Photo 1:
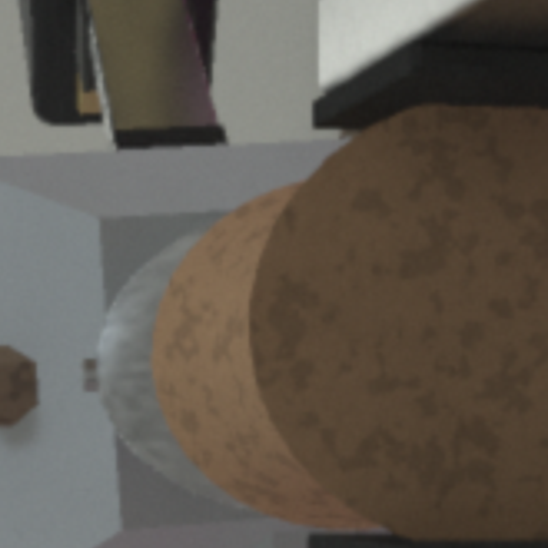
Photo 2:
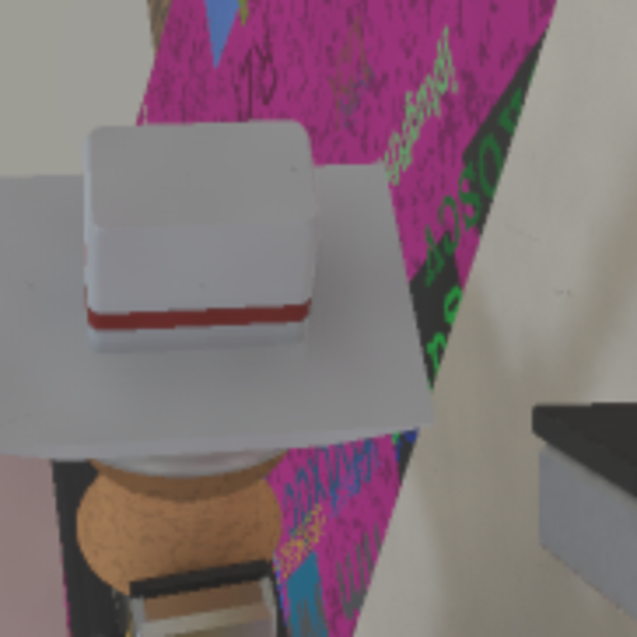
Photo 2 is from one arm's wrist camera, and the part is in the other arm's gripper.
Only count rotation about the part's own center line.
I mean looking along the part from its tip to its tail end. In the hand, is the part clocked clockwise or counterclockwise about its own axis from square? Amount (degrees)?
5° clockwise
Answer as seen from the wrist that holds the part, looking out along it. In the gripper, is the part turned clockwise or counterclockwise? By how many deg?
5° counterclockwise
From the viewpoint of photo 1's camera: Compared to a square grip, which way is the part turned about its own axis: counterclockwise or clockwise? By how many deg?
5° counterclockwise
